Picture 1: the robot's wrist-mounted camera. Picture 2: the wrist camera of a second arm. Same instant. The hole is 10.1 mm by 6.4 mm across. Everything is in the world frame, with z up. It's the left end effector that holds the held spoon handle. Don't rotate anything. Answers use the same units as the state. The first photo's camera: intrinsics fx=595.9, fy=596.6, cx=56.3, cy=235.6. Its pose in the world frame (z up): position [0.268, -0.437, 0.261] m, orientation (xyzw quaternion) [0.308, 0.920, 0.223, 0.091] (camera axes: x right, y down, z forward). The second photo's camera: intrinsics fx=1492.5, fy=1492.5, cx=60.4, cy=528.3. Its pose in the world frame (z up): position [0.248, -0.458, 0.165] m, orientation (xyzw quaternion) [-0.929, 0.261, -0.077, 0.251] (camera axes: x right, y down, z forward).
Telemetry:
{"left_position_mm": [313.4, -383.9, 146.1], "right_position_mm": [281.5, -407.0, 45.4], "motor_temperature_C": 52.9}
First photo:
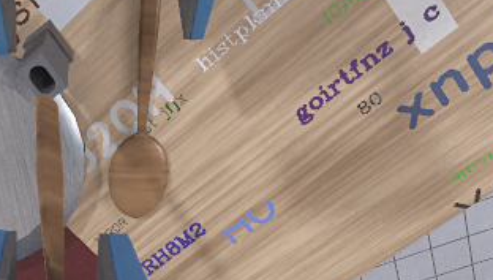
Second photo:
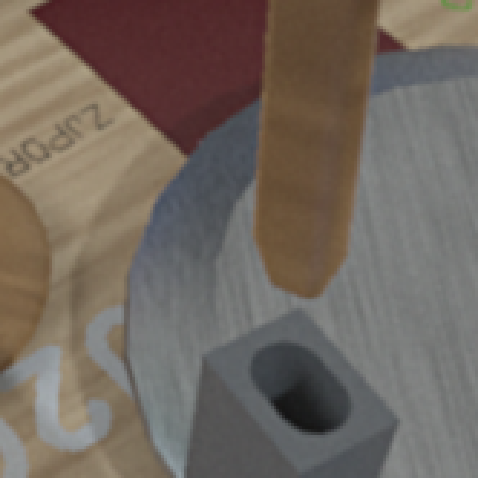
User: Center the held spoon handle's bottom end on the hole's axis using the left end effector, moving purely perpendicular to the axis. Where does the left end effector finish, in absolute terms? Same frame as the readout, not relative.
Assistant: [312.3, -388.1, 146.1]
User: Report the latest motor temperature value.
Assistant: 52.9 C
